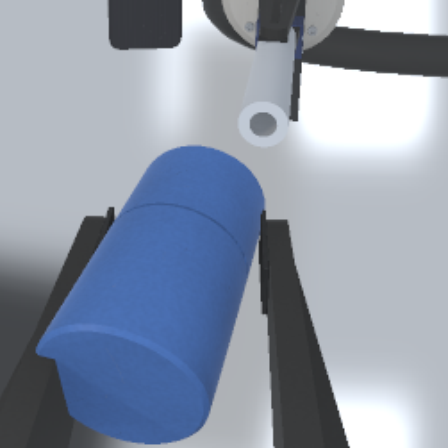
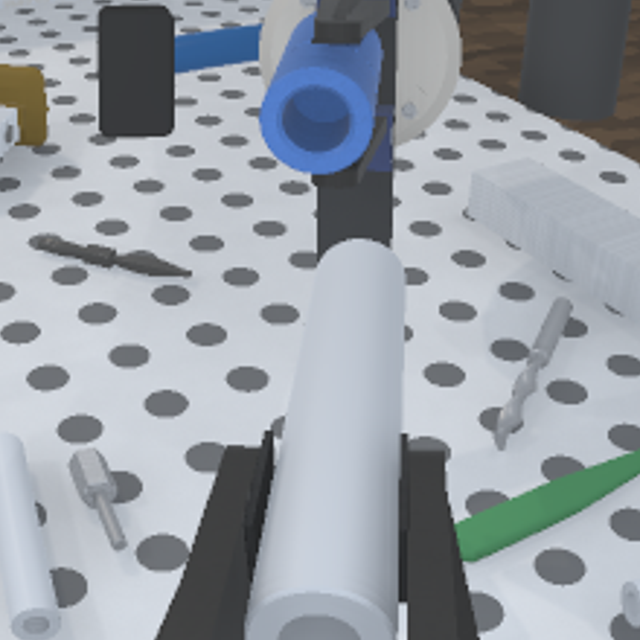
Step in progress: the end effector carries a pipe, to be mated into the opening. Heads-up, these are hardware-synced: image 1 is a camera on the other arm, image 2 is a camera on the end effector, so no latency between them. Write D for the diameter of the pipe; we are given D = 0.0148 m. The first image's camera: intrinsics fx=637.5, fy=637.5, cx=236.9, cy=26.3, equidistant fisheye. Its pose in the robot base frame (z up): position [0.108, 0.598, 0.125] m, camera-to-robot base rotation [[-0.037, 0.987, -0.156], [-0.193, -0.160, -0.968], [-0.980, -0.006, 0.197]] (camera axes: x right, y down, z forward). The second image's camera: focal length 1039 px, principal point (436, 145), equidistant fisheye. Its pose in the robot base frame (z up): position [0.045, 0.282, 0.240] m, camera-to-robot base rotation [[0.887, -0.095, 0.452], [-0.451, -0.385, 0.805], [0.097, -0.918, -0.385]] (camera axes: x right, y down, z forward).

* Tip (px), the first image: (263, 124)
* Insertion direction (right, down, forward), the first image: [-0.18, 0.30, -0.94]
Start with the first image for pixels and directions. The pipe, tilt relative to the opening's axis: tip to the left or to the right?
Right
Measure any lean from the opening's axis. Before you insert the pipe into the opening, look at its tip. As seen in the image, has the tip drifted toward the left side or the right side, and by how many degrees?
The right side, 4 degrees
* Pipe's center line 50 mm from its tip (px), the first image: (273, 64)
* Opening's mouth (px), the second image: (315, 122)
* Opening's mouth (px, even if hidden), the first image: (202, 200)
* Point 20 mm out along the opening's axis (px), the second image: (306, 158)
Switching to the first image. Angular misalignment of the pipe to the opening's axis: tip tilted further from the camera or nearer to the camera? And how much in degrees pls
Nearer, 1 degree
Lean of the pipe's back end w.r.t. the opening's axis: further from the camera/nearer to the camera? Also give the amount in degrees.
Further, 1 degree
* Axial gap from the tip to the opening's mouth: 62.3 mm
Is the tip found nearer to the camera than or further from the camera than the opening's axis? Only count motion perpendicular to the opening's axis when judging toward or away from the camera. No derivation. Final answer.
Further
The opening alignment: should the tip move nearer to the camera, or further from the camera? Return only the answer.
Nearer
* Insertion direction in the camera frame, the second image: [-0.01, -0.38, 0.92]
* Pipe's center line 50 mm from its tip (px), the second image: (340, 458)
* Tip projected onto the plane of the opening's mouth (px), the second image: (376, 137)
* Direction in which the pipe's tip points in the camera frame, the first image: [-0.11, 0.30, -0.95]
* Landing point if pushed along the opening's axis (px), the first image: (218, 255)
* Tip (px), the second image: (360, 280)
